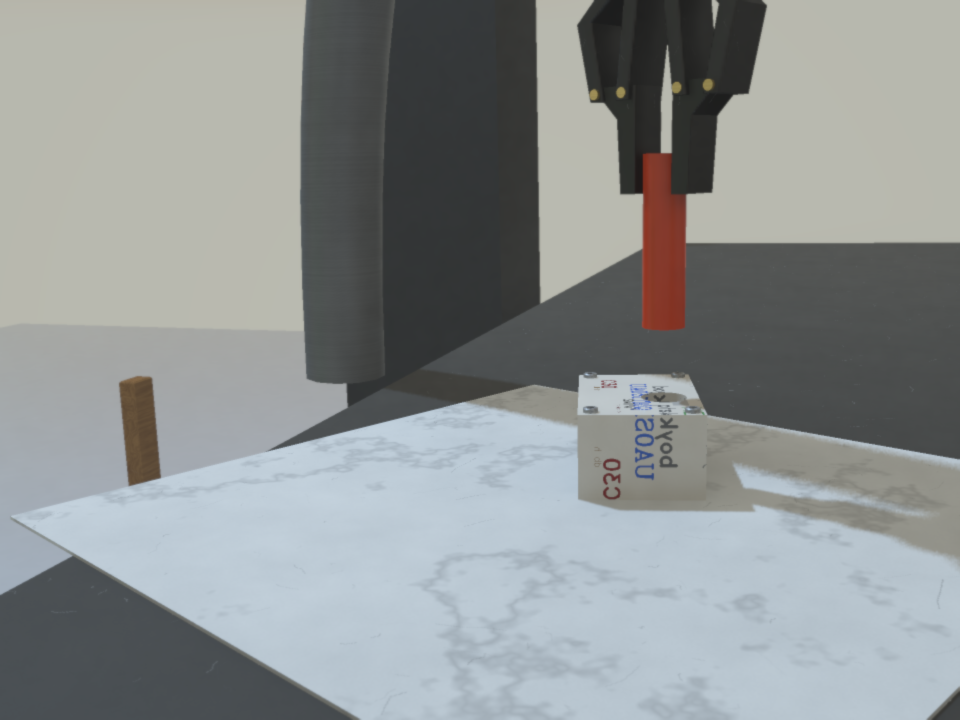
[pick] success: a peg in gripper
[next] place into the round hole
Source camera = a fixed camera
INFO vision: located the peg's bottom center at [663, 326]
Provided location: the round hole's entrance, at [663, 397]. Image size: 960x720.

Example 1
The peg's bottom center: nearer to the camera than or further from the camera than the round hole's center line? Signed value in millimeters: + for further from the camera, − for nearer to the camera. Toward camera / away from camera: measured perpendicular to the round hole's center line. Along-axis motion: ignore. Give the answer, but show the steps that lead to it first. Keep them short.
Bottom at [663, 326], round hole at [663, 397]
Gap along the axis ≈ 32.2 mm
Pushed straight in, it lands at [662, 397]
Its miss has a component of 0.3 px nearer to the camera
Scale that way ≈ 0.5 px/mm
Offset = 0.3 / 0.5 = 0.6 mm
=> -0.6
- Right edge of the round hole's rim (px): [687, 397]
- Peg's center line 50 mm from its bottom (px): [664, 213]
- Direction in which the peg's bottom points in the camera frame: [0.03, 0.98, 0.19]
